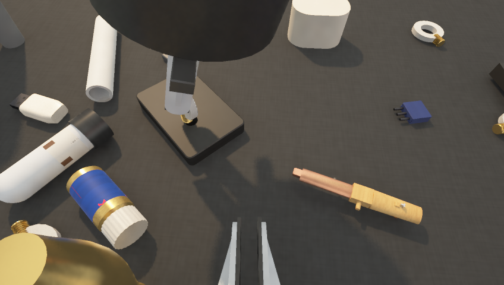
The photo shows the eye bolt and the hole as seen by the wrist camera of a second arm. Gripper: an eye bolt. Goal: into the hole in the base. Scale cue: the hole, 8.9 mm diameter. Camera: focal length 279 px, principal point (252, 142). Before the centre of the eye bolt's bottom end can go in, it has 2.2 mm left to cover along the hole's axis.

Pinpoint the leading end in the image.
(187, 118)
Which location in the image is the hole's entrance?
(191, 120)
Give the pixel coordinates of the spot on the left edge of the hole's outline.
(184, 122)
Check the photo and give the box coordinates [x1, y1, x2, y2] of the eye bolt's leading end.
[182, 114, 193, 123]
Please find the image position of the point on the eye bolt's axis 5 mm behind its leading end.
(186, 114)
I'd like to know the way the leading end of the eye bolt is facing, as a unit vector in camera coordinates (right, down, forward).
[-0.03, 0.55, 0.83]
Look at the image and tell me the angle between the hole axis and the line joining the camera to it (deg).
39 degrees
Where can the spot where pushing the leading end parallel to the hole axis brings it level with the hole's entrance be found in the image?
(188, 120)
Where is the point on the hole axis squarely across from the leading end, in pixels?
(190, 118)
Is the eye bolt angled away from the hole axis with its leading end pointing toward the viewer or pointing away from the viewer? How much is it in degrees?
Can't tell exactly from this view: probably between 20 degrees toward and 13 degrees away. I'd look again from closer, or from another side.
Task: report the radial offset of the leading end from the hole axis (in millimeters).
2 mm
